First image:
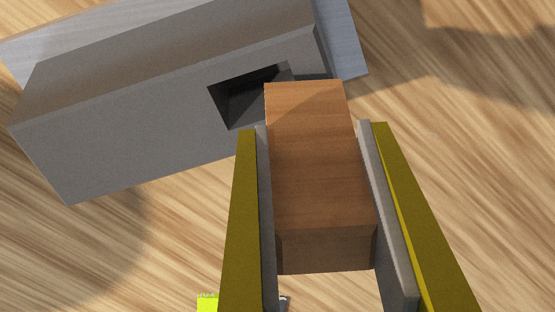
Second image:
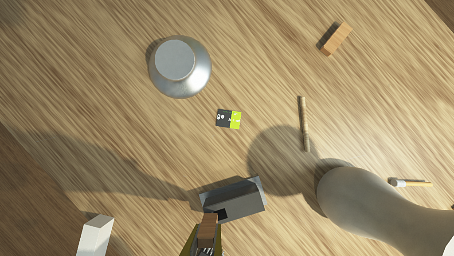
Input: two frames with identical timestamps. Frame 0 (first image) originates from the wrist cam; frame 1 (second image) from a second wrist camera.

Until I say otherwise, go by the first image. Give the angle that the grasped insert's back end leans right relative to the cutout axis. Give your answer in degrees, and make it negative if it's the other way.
0

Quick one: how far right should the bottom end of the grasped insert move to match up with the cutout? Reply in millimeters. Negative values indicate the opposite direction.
-9.6

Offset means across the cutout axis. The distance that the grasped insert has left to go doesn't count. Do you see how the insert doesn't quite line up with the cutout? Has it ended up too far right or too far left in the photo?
It's ended up too far right.

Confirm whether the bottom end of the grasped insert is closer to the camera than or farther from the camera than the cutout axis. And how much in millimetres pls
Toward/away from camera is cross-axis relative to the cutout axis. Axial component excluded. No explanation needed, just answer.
0.2 mm closer

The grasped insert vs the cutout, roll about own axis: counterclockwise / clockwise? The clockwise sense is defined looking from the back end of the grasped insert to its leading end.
clockwise

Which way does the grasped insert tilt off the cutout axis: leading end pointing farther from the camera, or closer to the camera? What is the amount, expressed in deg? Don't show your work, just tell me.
0°

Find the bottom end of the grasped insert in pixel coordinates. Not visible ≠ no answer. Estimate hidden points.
[302, 98]

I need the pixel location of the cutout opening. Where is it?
[256, 96]

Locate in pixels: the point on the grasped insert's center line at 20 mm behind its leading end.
[311, 158]

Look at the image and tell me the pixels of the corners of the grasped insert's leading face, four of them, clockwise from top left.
[269, 84], [334, 80], [333, 112], [270, 115]

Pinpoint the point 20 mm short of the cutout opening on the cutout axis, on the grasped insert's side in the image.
[259, 154]

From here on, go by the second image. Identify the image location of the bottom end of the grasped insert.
[210, 217]

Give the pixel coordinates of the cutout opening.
[219, 215]

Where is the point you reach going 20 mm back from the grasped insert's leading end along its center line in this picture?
[208, 227]

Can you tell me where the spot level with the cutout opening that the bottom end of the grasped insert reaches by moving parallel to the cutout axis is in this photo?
[211, 215]

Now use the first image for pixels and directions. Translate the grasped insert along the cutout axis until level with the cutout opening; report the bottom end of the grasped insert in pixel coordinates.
[301, 91]

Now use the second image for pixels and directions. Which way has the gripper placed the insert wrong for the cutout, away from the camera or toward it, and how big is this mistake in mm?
Away from the camera, 2.3 mm.
